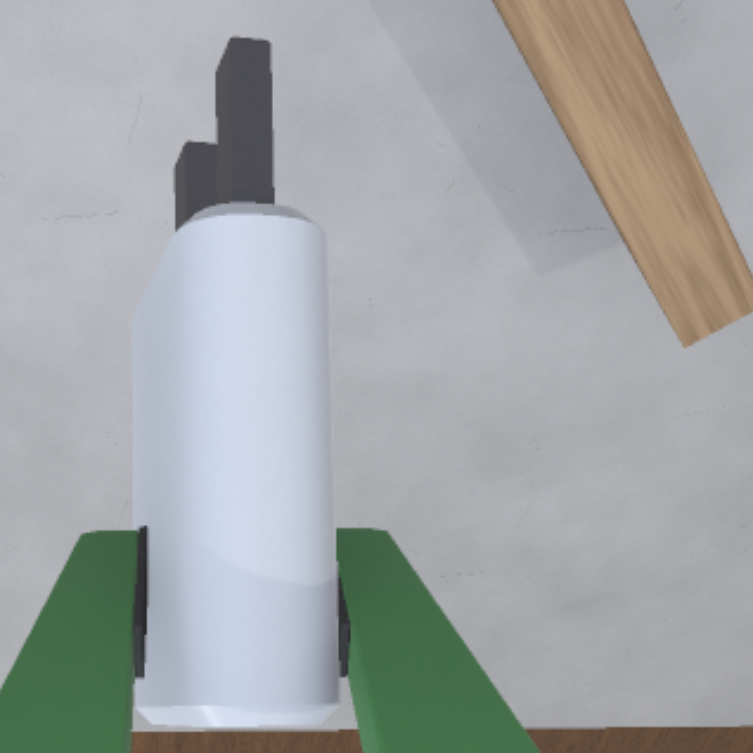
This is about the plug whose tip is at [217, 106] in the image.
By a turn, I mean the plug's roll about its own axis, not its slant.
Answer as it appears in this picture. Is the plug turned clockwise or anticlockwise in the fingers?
Clockwise
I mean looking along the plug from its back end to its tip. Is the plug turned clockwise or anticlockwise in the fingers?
Clockwise
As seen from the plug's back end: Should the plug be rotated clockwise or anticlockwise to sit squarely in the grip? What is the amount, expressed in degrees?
Anticlockwise, 11.2 degrees
